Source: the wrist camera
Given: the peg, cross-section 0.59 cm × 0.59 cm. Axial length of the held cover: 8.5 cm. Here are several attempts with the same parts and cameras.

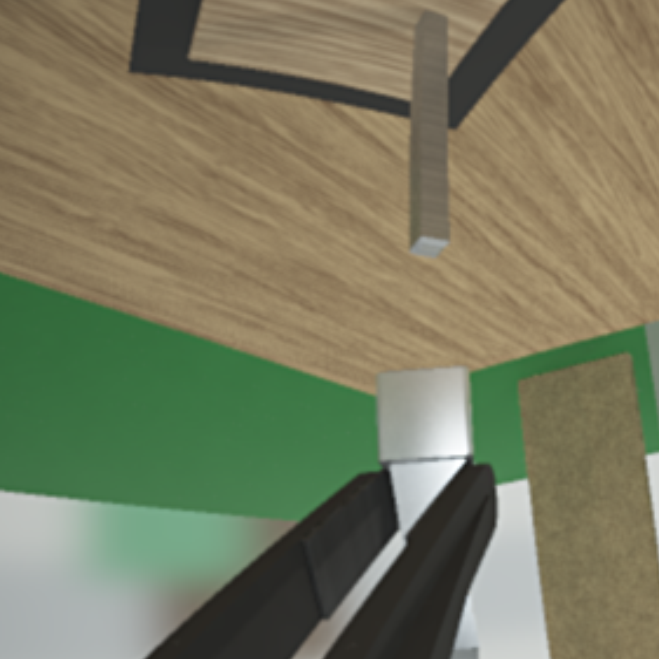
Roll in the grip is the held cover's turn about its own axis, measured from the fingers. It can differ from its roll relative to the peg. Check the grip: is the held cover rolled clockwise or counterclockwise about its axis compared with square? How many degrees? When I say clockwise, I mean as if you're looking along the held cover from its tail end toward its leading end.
clockwise, 13.3 deg

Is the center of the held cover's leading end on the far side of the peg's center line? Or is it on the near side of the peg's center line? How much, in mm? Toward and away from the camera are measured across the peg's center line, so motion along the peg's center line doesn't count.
far side, 5 mm

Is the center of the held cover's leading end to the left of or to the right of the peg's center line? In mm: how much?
left, 2 mm

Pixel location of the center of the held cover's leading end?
(425, 382)

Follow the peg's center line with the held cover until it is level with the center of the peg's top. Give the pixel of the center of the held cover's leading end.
(420, 265)

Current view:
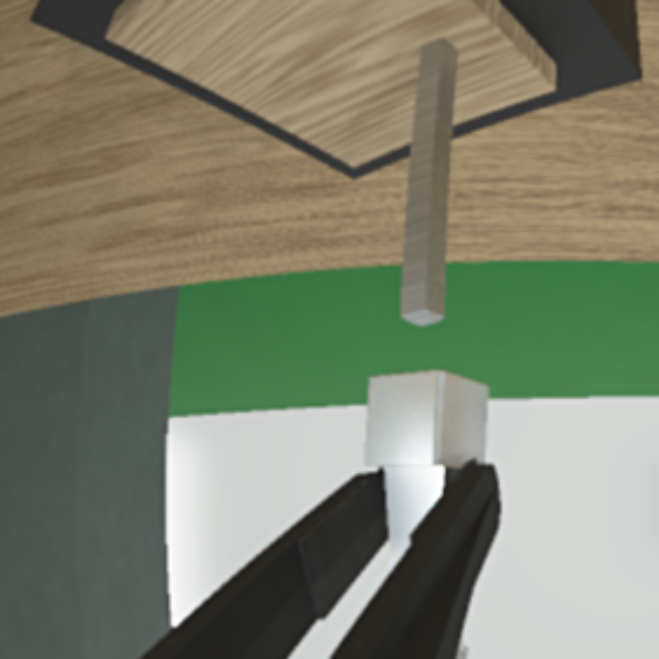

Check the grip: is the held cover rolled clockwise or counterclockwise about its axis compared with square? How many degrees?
counterclockwise, 17.4 deg

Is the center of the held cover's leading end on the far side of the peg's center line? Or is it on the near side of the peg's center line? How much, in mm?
near side, 4 mm

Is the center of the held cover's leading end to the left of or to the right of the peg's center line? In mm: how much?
right, 2 mm

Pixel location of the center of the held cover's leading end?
(430, 381)

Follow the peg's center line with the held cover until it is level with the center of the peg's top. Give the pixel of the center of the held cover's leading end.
(430, 314)
